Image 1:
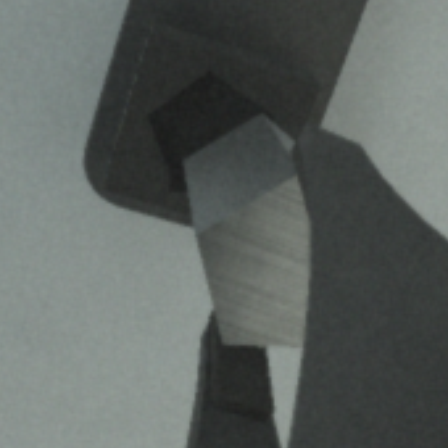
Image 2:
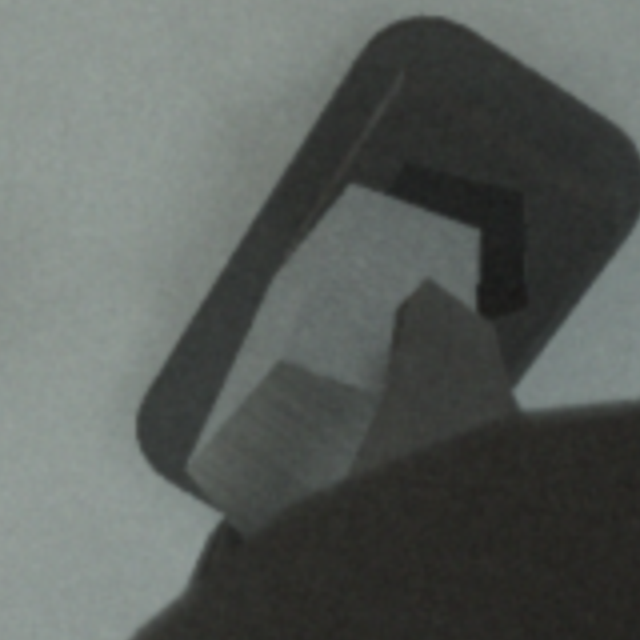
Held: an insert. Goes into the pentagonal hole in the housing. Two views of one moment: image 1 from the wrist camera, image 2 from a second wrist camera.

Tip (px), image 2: (385, 285)
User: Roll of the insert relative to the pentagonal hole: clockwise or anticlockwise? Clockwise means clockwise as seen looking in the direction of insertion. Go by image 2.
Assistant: Clockwise
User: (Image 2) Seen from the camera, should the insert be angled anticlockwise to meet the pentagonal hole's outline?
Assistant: Yes
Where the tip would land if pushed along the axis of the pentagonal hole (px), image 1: (245, 149)
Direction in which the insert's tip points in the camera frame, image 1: [-0.12, -0.30, 0.95]
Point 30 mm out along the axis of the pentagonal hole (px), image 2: (435, 346)
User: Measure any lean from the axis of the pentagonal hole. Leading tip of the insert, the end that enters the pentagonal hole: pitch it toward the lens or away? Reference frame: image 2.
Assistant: Away
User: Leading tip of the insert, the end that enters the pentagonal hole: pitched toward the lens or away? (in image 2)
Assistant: Toward the lens
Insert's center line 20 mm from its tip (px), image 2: (360, 370)
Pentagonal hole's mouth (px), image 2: (444, 254)
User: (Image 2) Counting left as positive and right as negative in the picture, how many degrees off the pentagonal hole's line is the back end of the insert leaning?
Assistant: 3°
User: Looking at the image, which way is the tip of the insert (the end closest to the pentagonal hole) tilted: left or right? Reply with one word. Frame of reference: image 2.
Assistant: right
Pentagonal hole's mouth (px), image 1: (209, 138)
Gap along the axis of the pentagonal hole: 22 mm
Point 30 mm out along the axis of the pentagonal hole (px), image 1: (214, 194)
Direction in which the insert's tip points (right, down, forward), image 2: [0.17, -0.47, 0.86]
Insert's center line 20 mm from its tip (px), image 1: (269, 223)
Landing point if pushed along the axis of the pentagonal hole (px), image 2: (397, 225)
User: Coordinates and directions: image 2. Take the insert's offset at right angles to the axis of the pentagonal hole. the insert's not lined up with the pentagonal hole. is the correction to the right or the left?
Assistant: to the right
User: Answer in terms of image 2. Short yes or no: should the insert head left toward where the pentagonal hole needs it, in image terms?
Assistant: No
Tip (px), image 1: (254, 188)
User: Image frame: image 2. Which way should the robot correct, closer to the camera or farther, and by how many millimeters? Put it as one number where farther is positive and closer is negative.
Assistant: +3 mm
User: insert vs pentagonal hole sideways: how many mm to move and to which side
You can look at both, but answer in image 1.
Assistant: 7 mm, left
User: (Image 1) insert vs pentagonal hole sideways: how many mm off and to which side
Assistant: 7 mm, right
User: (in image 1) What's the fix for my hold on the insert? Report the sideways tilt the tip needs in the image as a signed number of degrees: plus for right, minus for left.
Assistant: 3°
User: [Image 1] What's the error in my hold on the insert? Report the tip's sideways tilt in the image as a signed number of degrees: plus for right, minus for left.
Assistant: -3°
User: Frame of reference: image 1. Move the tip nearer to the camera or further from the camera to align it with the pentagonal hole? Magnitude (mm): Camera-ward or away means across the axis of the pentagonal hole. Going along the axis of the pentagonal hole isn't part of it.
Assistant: 3 mm nearer
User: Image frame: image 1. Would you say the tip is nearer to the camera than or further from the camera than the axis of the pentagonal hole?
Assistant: Further
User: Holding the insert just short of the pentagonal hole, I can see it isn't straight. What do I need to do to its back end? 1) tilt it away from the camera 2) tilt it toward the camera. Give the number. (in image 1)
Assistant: 1
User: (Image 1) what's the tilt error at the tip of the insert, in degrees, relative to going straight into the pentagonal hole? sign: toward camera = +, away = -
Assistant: -5°
